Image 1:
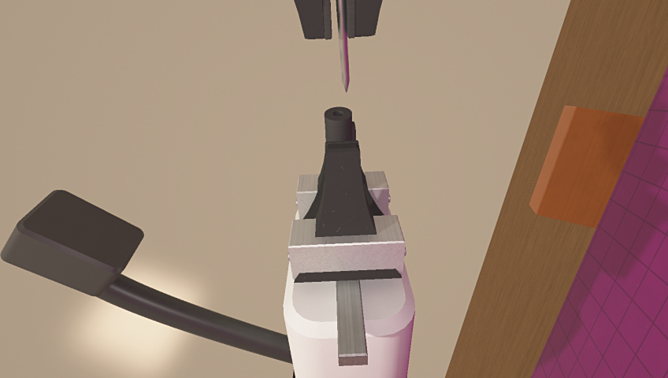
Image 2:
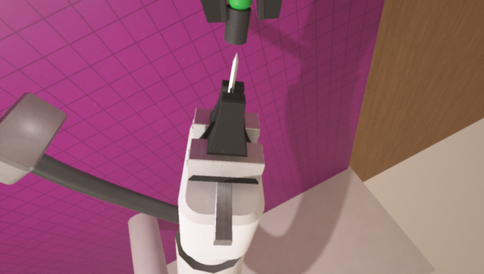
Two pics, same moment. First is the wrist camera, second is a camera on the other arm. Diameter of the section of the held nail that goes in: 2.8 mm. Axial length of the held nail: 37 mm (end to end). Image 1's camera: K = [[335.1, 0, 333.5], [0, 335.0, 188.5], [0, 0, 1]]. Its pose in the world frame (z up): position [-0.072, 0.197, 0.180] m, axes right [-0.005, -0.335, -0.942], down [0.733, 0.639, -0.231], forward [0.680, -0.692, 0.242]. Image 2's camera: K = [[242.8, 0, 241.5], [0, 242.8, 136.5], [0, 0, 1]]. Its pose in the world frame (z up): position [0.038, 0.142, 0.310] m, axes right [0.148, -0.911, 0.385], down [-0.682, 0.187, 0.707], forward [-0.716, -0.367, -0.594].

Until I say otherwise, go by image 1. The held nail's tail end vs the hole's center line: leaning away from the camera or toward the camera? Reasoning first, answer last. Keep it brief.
If it were straight, the held nail would be seen about 64° from end-on
It's seen about 62° from end-on
Its tail end leans 64 - 62 = 2° toward the camera, so its tip points away from the camera
Answer: Toward
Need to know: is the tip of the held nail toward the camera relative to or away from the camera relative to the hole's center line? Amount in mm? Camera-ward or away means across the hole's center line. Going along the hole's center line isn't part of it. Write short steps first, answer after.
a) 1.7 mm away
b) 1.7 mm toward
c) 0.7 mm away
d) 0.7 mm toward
Image 1: tip at (346, 92), hole at (338, 113)
Image 2: tip at (237, 52), hole at (235, 40)
Let g be the gap along the axis, d the offset away from image 1's camera, and s the offset to the right in image 1
s ≈ 3.1 mm
In image 1 it looks 7.1 mm out along the axis: 0.87 g + 0.49 d - 0.01 s = 7.1
In image 2 it looks 1.4 mm across the axis (right is positive): 1.0 d - 0.09 s = 1.4
Solving: g = 7.3 mm, d = 1.7 mm
Answer: a
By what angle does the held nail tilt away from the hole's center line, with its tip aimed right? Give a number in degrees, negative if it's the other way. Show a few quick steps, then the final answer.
Tip at (346, 92)
20 mm back along its center line: (342, 32)
If it were straight, that would be at (345, 31)
The difference has a component of 2.7 px left
At about 3.26 px/mm, that's 2.7 / 3.26 = 0.8 mm
Its tail end leans asin(0.8 / 20) = 2° that way, so its tip points right
Answer: 2
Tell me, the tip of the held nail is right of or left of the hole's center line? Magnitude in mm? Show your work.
Tip at (346, 92), hole at (338, 113)
Gap along the axis ≈ 7.3 mm
Pushed straight in, it lands at (346, 110)
Its miss has a component of 8.7 px right
Scale that way ≈ 2.78 px/mm
Offset = 8.7 / 2.78 = 3.1 mm
Answer: Right, 3.1 mm
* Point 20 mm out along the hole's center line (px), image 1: (336, 57)
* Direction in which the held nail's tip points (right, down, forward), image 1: [0.08, 0.71, 0.70]
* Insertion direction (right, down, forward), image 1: [0.04, 0.74, 0.67]
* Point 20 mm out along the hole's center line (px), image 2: (231, 79)
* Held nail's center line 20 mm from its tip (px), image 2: (231, 89)
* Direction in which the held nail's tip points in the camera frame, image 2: [0.17, -0.74, -0.65]
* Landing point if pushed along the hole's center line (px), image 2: (238, 37)
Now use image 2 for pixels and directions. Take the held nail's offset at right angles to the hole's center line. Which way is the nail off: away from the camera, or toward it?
away
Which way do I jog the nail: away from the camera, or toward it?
toward
